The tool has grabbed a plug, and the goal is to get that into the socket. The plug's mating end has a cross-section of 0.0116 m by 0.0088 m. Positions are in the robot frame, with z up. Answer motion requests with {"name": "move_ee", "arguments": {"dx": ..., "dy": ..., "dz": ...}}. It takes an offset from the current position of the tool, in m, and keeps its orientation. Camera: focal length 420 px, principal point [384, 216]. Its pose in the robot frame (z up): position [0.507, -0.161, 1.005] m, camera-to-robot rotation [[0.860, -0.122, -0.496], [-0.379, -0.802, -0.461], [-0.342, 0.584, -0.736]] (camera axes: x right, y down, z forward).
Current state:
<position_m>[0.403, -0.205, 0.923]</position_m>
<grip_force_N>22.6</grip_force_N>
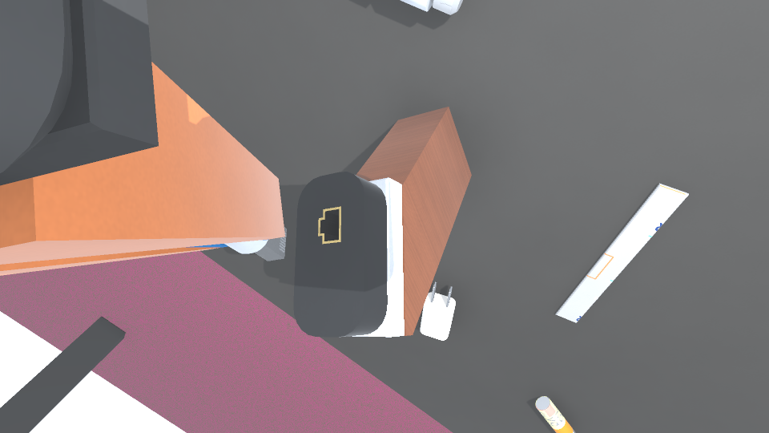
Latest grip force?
22.6 N
